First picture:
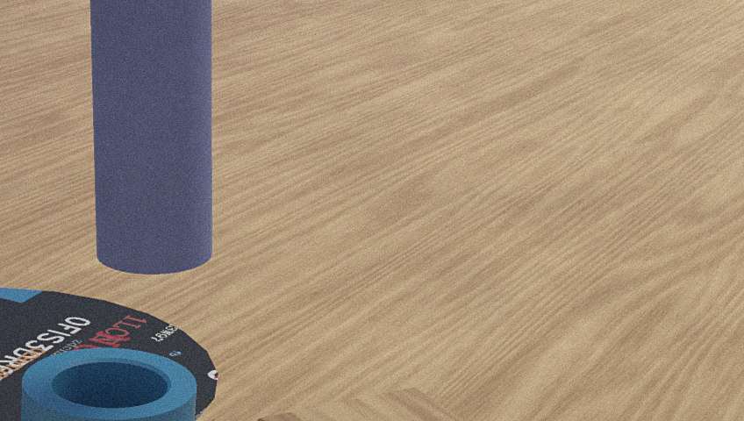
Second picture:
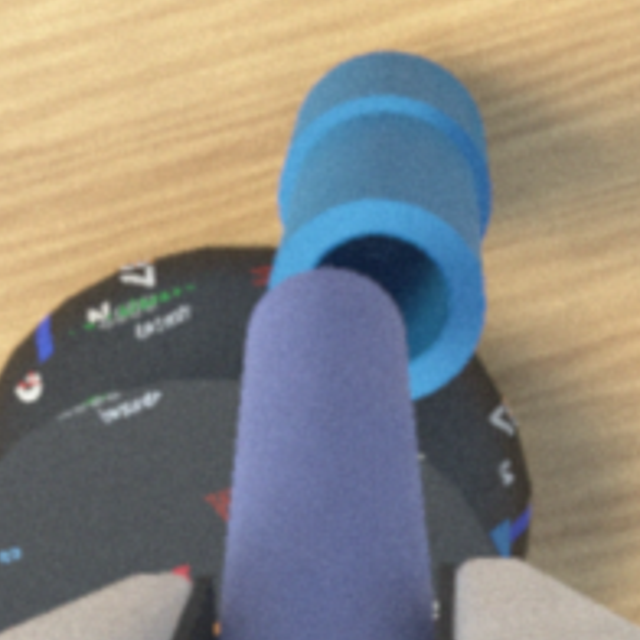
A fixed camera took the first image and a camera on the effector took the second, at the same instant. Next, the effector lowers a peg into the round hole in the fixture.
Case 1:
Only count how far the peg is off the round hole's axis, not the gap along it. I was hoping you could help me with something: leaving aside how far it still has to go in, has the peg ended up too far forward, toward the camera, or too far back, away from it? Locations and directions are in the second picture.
forward

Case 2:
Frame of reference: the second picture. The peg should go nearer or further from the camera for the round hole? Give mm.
Further, 2.1 mm.

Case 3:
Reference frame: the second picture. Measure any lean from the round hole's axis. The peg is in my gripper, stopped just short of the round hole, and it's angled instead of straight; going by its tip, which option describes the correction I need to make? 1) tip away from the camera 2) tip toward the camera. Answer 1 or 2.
1

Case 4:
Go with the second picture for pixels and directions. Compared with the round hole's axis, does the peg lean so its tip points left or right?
Left

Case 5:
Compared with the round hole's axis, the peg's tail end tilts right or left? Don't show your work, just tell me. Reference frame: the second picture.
Right

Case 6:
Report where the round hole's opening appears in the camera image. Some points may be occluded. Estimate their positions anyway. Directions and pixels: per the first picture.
(110, 382)

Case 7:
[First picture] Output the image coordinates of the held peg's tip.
(154, 253)

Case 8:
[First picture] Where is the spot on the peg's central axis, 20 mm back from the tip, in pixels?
(152, 111)

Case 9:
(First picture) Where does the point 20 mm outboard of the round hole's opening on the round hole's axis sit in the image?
(116, 245)

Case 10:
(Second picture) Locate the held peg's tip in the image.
(326, 341)

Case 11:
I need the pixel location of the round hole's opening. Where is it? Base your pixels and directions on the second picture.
(377, 304)

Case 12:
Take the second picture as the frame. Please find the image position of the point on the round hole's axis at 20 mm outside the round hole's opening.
(372, 371)

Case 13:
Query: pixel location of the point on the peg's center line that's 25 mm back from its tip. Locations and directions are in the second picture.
(327, 452)

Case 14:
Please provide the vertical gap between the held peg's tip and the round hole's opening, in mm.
18.8

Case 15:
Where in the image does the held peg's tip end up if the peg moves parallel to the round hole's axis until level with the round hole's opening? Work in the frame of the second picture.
(335, 281)

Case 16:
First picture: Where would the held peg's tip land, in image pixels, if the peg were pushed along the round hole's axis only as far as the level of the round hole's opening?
(147, 380)

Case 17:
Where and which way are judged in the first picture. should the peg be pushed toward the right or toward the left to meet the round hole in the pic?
toward the left

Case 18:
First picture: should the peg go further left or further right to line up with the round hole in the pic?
further left
